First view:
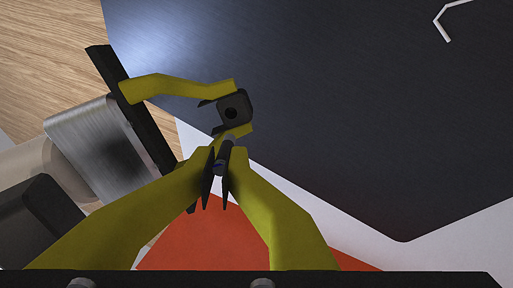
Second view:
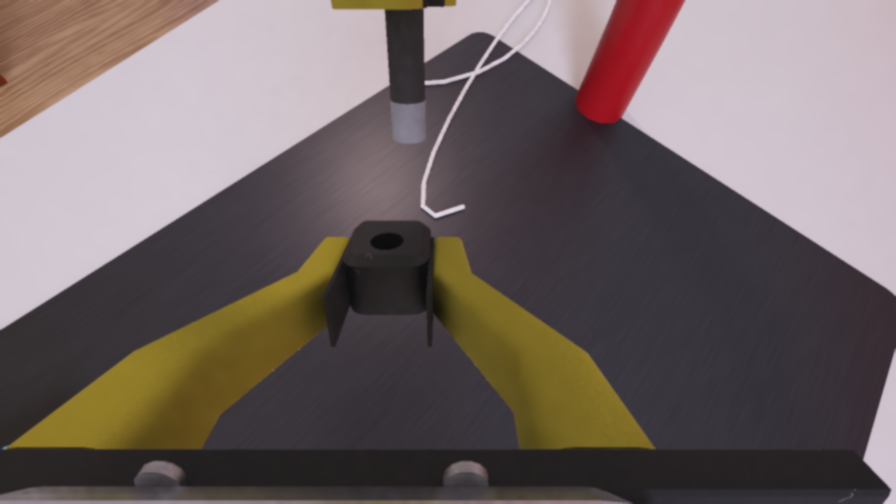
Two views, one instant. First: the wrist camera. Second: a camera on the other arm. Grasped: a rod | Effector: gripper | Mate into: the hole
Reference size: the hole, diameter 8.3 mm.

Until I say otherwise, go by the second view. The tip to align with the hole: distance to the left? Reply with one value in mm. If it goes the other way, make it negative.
6.8

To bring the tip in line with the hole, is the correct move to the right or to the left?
Left

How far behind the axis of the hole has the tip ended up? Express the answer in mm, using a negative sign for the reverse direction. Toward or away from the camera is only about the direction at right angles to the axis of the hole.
-1.5

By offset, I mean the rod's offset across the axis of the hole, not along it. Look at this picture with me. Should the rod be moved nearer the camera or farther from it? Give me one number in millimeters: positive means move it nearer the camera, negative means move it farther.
-1.5 mm

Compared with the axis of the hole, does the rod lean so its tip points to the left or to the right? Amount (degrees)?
0°

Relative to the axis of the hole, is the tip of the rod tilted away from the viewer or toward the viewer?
Away

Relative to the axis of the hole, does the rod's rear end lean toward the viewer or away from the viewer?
Toward
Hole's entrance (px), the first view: [230, 113]
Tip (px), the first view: [229, 138]
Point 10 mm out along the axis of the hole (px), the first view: [229, 118]
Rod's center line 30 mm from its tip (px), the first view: [220, 167]
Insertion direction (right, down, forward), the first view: [0.01, -0.44, 0.90]
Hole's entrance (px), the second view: [387, 241]
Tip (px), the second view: [409, 137]
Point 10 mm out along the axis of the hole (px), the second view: [383, 204]
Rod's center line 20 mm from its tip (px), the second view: [405, 31]
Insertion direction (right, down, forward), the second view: [0.00, 0.84, 0.54]
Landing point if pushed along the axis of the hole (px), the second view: [414, 242]
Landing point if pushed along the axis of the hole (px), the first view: [234, 122]
